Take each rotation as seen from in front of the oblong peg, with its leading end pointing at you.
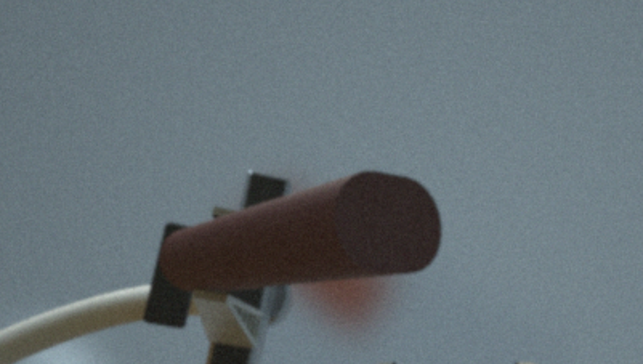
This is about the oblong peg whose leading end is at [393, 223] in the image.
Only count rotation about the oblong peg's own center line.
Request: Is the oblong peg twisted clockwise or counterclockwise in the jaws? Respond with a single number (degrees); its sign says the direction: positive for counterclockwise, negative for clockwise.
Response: 13

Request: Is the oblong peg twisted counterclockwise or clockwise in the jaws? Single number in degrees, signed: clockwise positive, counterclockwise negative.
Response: -13
